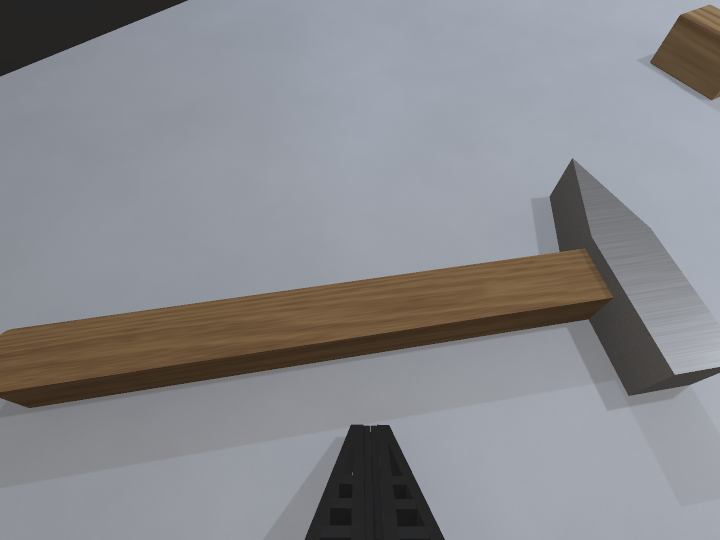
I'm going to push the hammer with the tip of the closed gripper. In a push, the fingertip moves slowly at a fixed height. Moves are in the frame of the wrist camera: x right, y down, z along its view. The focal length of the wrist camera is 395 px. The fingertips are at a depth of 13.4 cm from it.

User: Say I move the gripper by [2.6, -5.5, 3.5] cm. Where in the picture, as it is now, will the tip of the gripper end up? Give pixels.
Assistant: [429, 271]

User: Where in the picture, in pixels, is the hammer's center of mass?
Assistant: [586, 288]

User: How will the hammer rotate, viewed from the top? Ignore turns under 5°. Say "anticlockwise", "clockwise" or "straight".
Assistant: clockwise
